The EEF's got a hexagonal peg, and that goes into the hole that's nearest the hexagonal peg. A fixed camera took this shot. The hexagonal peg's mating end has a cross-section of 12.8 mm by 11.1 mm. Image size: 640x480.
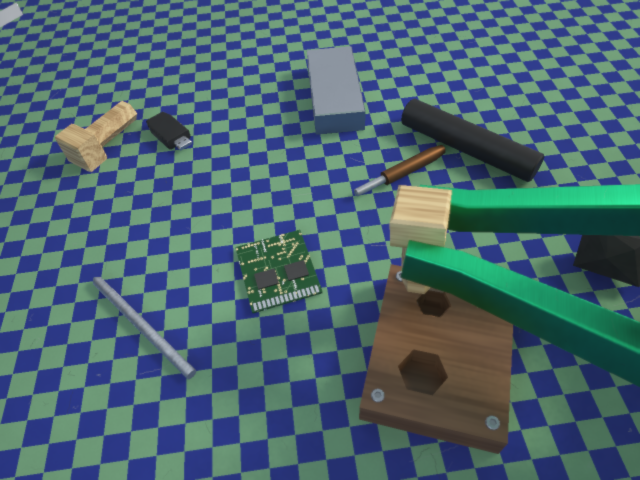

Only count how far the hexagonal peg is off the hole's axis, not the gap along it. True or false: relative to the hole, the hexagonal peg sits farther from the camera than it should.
True

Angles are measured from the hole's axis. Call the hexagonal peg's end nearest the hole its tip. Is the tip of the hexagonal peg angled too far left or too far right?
Too far right

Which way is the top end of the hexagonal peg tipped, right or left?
It's tipped left.

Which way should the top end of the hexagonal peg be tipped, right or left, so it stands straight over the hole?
It should be tipped right.

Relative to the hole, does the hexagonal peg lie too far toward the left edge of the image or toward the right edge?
It lies too far toward the left edge.

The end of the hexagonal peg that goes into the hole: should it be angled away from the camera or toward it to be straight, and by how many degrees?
Away from the camera, 3°
